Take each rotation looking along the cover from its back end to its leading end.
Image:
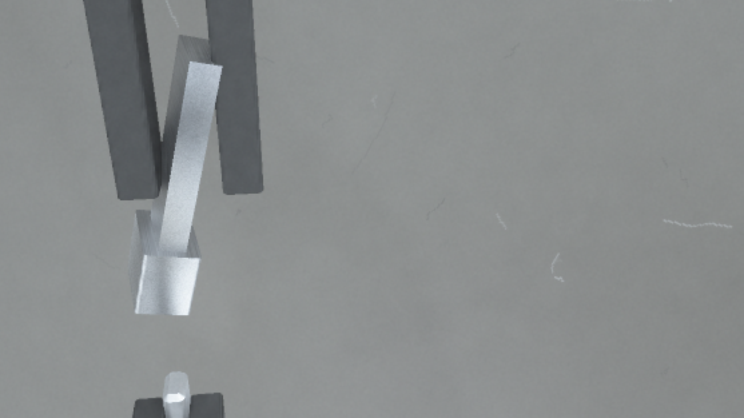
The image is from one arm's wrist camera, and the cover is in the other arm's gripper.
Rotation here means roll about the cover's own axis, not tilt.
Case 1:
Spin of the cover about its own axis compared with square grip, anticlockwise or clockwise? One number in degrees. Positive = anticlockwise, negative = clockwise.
+12
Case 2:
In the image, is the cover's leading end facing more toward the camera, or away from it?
Away
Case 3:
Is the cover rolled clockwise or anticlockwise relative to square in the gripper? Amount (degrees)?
Anticlockwise, 12°
